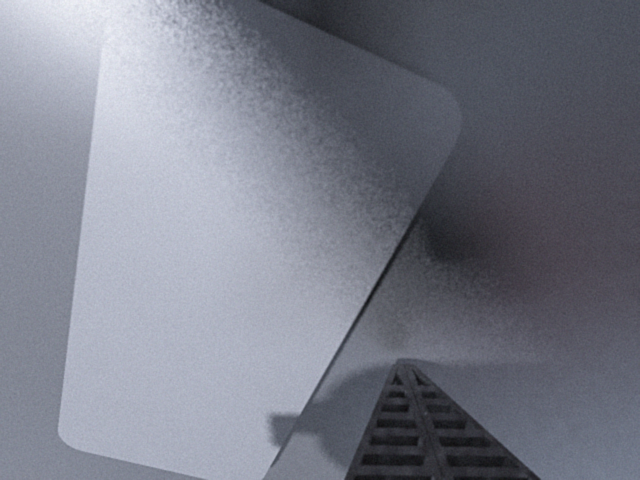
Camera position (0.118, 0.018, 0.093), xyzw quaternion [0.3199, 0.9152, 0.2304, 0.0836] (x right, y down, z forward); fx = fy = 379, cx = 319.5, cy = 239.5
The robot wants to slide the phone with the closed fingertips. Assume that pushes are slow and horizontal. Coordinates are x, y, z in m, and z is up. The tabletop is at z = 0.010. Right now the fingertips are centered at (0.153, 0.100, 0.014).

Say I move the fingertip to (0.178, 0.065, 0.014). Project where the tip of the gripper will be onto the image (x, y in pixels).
(255, 339)

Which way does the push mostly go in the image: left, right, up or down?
left

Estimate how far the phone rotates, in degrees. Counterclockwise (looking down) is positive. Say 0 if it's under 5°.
-9
